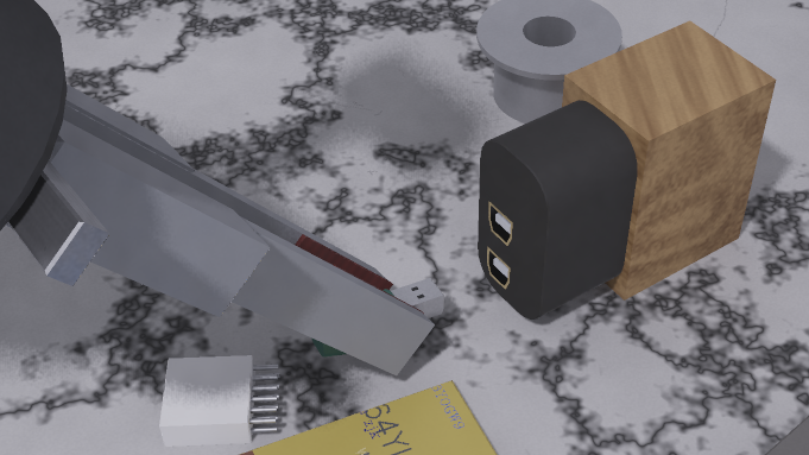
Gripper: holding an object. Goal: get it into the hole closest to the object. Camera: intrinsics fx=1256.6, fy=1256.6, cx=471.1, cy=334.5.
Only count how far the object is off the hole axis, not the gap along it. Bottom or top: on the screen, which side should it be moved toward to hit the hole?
bottom
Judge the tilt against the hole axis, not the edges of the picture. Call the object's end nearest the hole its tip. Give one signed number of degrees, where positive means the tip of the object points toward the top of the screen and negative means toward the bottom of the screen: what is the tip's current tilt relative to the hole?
-7.2
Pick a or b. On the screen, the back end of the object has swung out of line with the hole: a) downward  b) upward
b
